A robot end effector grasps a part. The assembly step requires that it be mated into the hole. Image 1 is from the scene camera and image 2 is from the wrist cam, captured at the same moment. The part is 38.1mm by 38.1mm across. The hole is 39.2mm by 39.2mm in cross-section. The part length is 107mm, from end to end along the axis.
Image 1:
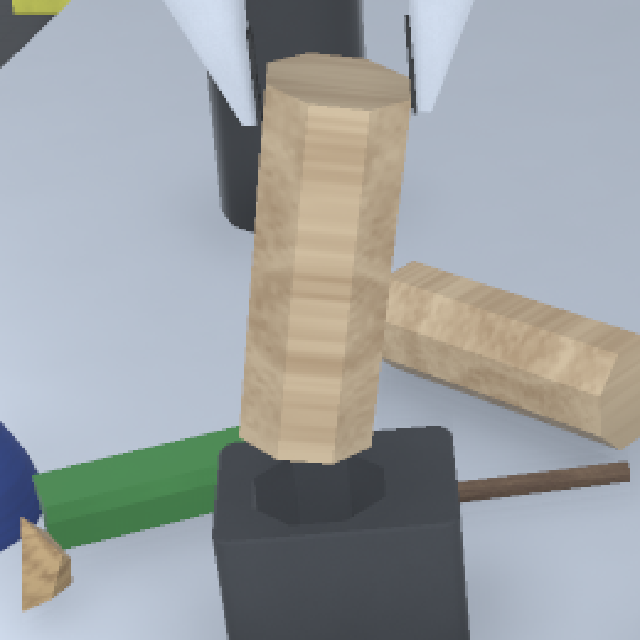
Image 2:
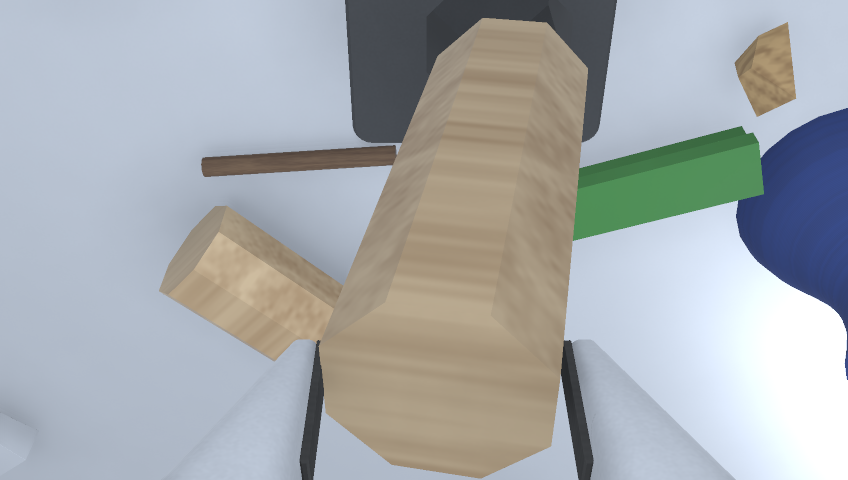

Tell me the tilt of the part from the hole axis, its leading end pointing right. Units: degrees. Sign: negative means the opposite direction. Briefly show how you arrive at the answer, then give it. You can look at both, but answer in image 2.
Leading end at (510,90)
50 mm back along its center line: (484,198)
If it were straight, that would be at (528,201)
The difference has a component of 43.0 px left
At about 4.73 px/mm, that's 43.0 / 4.73 = 9.1 mm
Its tail end leans asin(9.1 / 50) = 10° that way, so its leading end points right
=> 10
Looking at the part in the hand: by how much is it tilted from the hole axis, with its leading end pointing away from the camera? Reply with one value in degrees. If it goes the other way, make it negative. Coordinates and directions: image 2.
2
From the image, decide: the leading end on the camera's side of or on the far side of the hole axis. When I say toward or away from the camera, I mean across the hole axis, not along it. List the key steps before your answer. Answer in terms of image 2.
Image 2: leading end at (510,90), hole at (498,45)
Image 1: leading end at (305,428), hole at (318,487)
Let g be the gap along the axis, d the offset away from image 2's camera, and s the offset to the right in image 2
s ≈ 1.2 mm
In image 2 it looks 11.8 mm out along the axis: 0.43 g + 0.9 d - 0.01 s = 11.8
In image 1 it looks 17.7 mm out along the axis: 0.85 g + 0.52 d - 0.07 s = 17.7
Solving: g = 18.2 mm, d = 4.4 mm
=> far side
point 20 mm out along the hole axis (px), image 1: (311,429)
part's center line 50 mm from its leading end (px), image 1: (320,274)
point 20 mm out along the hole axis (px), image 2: (503,78)
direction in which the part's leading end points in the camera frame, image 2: [0.19, -0.60, 0.78]
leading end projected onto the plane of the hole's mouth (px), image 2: (505,59)
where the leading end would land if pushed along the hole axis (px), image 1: (311,480)
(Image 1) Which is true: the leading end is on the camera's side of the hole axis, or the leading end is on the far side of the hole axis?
far side
